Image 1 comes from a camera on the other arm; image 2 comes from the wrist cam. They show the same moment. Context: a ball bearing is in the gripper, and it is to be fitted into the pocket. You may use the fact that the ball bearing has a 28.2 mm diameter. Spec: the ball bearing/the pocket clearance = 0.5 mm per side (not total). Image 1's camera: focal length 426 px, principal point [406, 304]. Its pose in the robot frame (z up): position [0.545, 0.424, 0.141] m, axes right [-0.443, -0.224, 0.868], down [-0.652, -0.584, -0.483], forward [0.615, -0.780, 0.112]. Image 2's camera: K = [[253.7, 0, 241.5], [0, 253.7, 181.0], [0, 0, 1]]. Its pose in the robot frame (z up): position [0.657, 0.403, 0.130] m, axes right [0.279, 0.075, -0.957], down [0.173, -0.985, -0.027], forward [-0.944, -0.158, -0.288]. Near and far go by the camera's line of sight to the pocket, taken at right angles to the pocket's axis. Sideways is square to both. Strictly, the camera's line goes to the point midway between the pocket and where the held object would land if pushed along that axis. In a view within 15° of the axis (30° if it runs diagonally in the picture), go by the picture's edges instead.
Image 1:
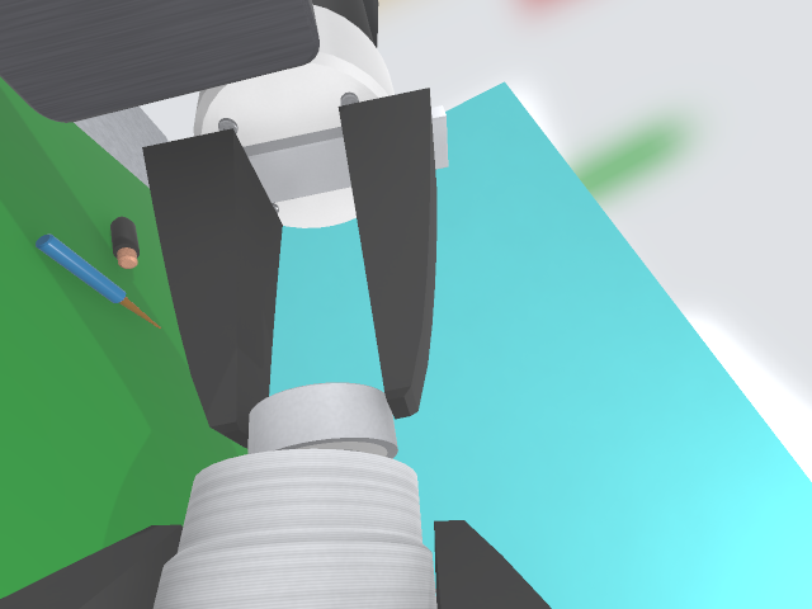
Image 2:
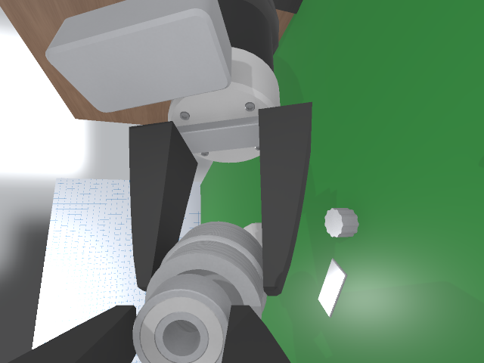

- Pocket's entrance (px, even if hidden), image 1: [310, 486]
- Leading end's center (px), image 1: [325, 462]
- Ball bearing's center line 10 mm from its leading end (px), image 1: [322, 412]
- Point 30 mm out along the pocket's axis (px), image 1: [319, 349]
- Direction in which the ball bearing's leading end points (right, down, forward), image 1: [0.16, 0.82, -0.55]
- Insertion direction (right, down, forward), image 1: [0.07, 0.79, -0.61]
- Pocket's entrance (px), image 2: [201, 309]
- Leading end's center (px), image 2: [190, 316]
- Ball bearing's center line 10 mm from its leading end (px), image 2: [181, 337]
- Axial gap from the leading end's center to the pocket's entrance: 0.40 cm
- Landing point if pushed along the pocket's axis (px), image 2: [193, 308]
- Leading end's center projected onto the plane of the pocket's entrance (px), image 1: [324, 484]
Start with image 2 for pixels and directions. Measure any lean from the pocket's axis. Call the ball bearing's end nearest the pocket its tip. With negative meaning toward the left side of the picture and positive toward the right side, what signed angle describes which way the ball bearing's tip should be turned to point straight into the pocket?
+3°
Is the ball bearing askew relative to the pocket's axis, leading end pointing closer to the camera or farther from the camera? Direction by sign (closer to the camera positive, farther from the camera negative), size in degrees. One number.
-6
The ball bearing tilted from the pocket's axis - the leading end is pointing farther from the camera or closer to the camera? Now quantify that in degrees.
6 degrees farther
